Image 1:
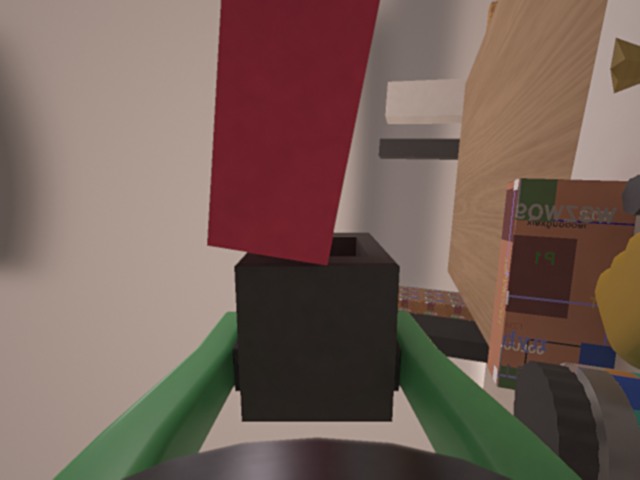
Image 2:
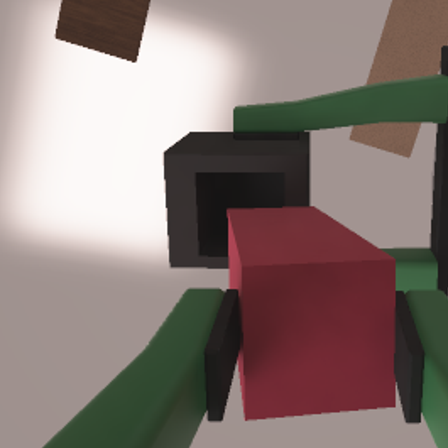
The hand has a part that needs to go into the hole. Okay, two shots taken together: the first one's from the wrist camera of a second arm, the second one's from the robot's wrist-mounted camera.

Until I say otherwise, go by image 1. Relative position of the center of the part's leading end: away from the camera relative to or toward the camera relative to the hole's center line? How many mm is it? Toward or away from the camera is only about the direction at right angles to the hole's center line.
toward, 9.6 mm
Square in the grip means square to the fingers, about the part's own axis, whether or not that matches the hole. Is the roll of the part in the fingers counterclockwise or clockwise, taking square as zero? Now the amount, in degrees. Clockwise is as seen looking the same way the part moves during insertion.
counterclockwise, 1°
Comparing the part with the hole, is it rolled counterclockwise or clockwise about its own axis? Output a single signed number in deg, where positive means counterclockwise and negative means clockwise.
0
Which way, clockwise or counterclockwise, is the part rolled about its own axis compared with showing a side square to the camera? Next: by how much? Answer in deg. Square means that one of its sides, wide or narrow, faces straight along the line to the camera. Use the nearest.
clockwise, 5°
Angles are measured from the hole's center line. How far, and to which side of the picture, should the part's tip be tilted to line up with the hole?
9° to the right
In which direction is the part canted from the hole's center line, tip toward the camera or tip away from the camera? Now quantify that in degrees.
away, 11°
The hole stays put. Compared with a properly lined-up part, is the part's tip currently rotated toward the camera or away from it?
The tip is rotated 11° away from the camera.
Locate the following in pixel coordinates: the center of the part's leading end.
[275, 234]
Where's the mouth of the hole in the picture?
[314, 245]
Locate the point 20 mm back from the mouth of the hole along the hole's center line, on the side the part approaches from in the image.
[313, 176]
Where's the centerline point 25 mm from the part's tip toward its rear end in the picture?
[288, 136]
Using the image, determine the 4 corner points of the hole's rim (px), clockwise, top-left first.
[272, 236], [356, 236], [368, 256], [258, 256]
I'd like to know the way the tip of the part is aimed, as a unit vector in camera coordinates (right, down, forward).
[-0.17, 0.92, 0.36]
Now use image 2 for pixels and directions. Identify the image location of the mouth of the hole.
[240, 215]
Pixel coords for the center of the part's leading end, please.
[272, 250]
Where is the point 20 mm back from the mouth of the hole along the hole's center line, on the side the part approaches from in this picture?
[232, 236]
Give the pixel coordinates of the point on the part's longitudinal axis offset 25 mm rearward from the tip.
[281, 268]
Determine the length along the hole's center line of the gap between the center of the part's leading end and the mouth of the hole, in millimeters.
4.9 mm
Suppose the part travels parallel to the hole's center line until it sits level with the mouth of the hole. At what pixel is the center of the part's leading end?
[273, 245]
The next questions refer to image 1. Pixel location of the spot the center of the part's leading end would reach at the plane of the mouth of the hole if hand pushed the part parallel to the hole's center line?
[275, 253]
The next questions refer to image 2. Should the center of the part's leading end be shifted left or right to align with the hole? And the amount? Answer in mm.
left, 12.8 mm
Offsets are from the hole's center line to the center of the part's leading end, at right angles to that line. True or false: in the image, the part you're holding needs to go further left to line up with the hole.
True
